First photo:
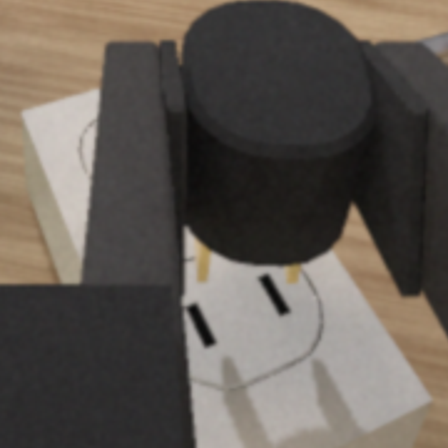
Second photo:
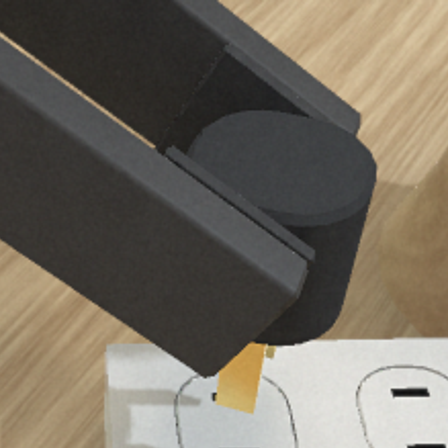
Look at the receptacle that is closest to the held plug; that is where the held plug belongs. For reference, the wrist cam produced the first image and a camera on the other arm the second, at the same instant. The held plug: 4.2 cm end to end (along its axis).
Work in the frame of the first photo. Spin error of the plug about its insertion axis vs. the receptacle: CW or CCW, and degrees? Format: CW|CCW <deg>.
CW 23

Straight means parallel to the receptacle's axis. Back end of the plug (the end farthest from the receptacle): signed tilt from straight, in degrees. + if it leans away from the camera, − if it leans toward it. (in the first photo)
-2°
